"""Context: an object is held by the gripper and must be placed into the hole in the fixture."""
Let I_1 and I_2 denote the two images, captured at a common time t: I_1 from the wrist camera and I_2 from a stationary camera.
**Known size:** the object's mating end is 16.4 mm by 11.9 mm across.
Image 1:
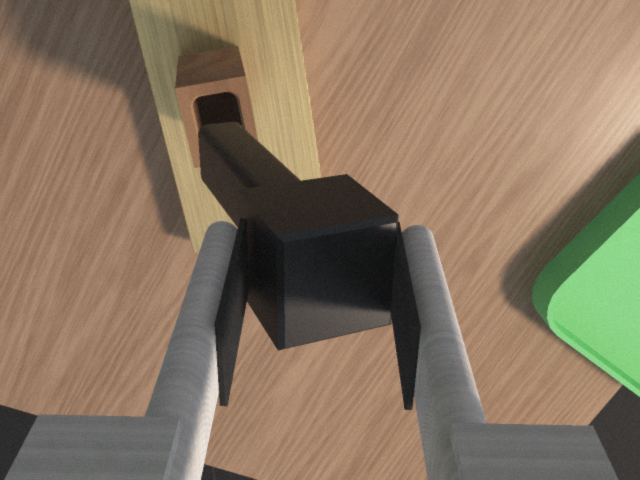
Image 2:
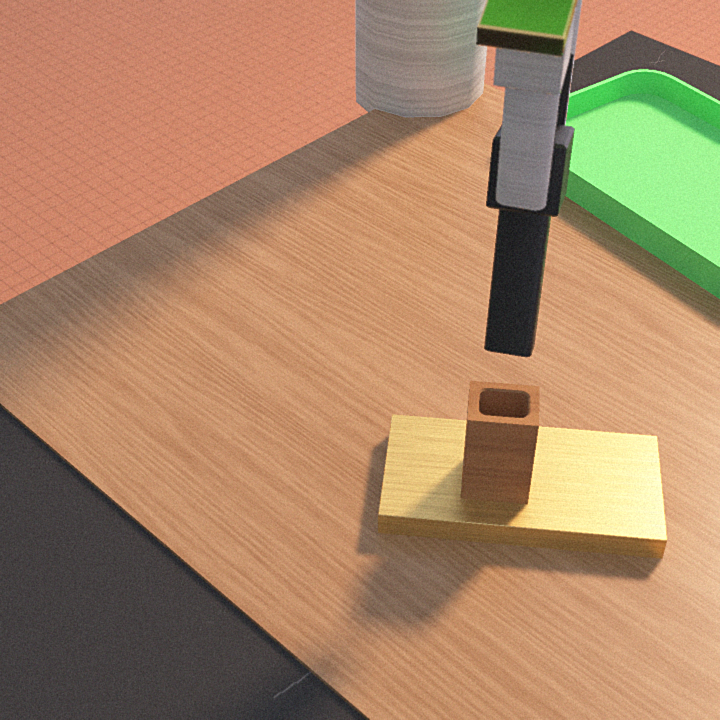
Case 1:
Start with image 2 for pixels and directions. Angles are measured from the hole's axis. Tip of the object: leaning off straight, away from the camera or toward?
Toward
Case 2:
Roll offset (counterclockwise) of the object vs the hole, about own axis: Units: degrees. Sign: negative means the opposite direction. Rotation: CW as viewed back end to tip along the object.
-9
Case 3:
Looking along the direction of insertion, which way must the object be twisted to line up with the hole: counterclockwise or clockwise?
counterclockwise
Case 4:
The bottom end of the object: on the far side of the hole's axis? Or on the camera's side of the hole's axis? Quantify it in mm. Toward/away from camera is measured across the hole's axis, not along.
camera's side, 0.2 mm
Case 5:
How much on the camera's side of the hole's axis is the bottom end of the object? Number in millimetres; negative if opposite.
+0.2
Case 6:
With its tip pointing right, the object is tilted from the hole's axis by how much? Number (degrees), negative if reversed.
0
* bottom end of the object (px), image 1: [221, 153]
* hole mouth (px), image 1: [219, 123]
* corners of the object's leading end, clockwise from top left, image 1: [197, 125], [241, 120], [244, 178], [201, 184]
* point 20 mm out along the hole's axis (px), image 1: [221, 145]
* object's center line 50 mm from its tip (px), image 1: [287, 227]
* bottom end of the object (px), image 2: [509, 346]
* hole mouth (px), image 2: [503, 402]
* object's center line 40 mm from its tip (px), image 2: [522, 238]
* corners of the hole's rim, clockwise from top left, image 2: [480, 388], [528, 392], [528, 417], [478, 413]
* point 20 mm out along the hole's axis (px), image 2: [508, 360]
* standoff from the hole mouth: 26.6 mm
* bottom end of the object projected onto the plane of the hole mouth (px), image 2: [502, 403]
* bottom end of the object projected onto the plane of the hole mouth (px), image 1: [218, 122]
